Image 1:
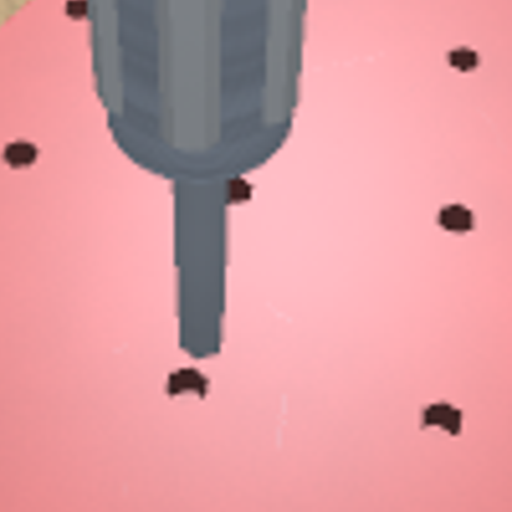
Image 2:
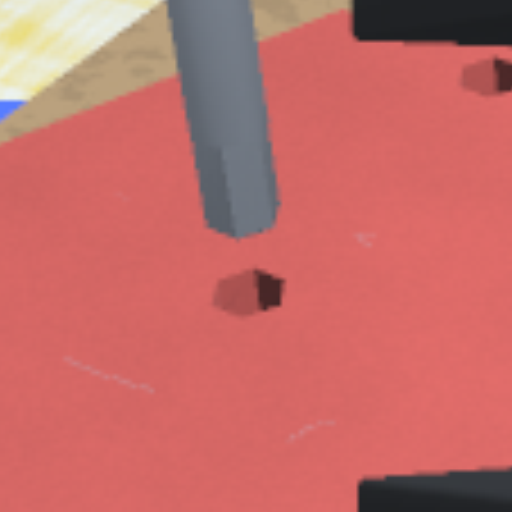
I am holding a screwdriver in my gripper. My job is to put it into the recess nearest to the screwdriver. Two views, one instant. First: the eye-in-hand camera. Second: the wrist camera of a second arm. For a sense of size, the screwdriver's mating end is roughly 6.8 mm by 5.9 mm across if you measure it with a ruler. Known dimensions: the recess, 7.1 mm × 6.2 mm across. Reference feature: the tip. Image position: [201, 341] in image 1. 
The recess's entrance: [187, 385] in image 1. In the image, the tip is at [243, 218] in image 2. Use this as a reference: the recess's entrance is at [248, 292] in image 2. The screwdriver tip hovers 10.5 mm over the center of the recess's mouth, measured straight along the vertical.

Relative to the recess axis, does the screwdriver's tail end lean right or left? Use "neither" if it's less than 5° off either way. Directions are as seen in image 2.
neither
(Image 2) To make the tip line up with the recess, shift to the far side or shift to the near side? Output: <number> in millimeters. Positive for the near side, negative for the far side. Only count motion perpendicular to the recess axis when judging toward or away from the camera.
-3
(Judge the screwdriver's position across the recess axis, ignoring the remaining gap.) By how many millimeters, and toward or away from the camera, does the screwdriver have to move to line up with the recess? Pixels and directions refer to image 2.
3 mm away from the camera.
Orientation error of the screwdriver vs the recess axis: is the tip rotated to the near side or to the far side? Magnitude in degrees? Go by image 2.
near side, 1°
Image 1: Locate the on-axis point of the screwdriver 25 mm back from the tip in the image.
[200, 250]
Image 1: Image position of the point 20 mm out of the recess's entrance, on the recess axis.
[186, 320]
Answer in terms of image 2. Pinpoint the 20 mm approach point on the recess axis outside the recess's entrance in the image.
[221, 111]
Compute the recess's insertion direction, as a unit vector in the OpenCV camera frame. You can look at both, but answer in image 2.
[0.02, 0.78, 0.62]
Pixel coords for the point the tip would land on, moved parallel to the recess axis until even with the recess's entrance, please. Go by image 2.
[257, 311]
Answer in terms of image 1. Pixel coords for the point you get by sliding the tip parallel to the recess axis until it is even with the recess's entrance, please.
[201, 374]
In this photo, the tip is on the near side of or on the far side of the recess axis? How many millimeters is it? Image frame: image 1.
far side, 2 mm
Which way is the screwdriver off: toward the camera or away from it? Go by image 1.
Away from the camera, 2 mm.
